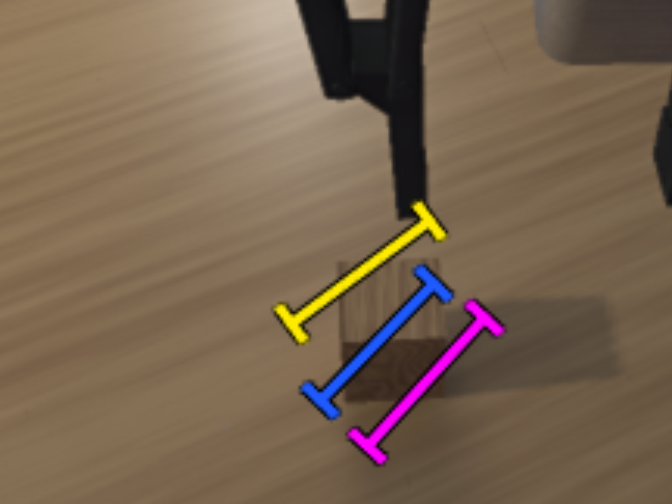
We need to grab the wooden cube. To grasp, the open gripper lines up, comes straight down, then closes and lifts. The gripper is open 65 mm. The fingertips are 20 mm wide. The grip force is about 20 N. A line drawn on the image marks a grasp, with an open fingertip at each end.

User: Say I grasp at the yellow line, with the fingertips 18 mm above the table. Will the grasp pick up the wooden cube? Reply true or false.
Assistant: false
